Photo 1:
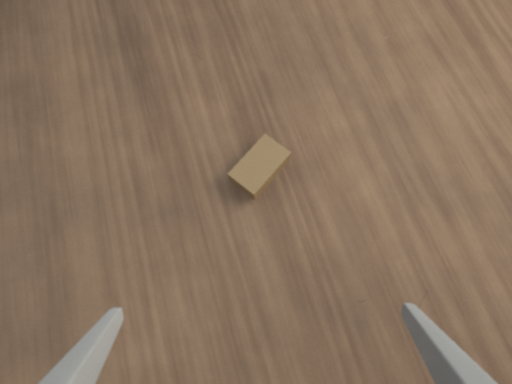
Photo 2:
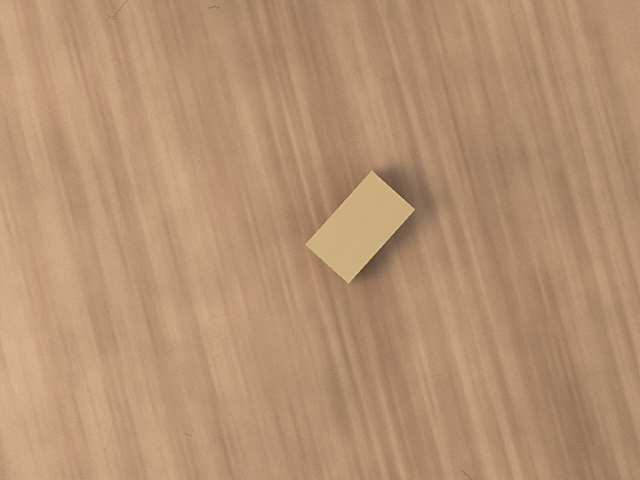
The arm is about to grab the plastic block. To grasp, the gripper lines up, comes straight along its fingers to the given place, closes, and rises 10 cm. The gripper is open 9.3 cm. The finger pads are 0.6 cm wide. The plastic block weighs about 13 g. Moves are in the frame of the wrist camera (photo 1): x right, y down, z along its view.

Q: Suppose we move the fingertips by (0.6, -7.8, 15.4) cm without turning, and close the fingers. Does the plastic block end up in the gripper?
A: No.

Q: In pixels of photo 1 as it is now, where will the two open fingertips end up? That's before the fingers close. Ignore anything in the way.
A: (206, 143) and (326, 140)

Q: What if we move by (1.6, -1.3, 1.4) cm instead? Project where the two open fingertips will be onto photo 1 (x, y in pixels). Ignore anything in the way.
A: (180, 266) and (430, 261)

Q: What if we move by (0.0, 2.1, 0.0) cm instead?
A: (122, 376) and (401, 372)

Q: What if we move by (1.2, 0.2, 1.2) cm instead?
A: (167, 308) and (420, 304)

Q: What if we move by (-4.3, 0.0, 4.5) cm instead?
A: (66, 279) and (267, 276)

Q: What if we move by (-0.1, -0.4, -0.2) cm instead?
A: (116, 301) and (399, 297)

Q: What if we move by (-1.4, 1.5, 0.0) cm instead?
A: (81, 357) and (360, 353)
